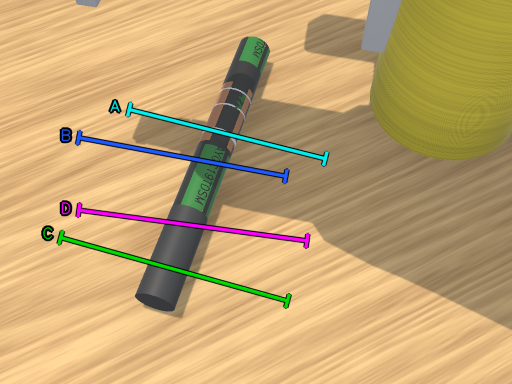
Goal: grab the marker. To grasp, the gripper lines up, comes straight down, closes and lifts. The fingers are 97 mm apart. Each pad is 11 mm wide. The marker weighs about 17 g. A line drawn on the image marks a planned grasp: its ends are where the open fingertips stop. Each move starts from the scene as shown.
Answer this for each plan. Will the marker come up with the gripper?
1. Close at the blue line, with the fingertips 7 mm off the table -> Yes.
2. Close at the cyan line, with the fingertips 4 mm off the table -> Yes.
